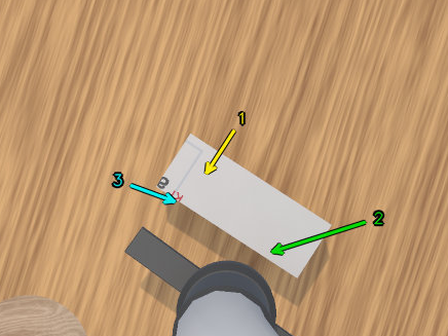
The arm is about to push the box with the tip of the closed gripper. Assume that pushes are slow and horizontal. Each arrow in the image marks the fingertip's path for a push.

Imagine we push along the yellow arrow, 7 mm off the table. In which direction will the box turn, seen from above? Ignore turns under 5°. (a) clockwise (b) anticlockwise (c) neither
b
